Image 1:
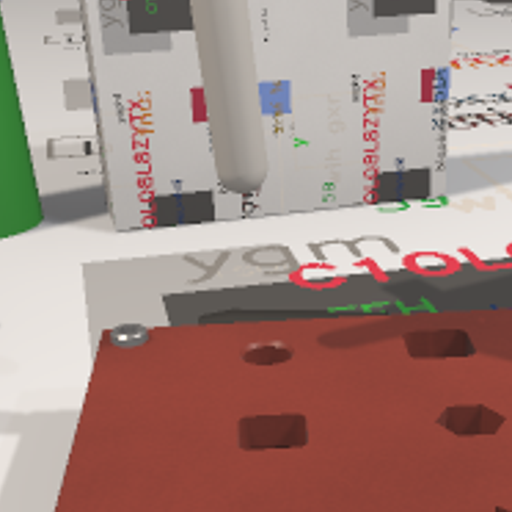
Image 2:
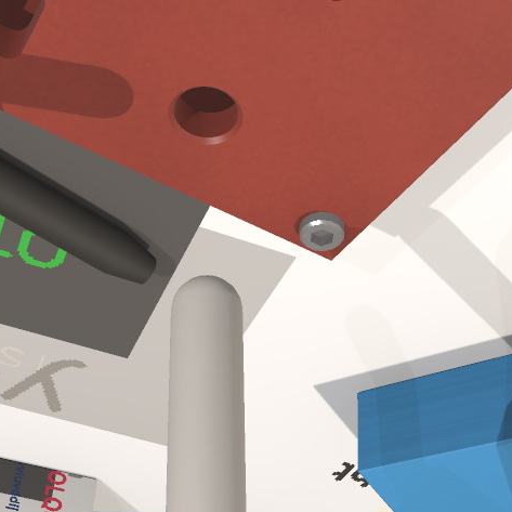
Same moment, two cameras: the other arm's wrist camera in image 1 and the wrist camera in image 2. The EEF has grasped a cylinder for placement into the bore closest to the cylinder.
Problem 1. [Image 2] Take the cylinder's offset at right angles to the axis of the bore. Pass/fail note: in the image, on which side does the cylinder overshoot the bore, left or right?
Right

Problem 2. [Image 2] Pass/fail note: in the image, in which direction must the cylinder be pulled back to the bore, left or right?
Left

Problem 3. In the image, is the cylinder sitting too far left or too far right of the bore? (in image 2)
Right

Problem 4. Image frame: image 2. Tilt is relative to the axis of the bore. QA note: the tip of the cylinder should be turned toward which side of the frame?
Right

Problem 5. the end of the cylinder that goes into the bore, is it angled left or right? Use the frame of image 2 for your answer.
left

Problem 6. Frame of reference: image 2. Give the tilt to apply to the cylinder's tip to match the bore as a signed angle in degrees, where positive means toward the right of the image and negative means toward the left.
+4°
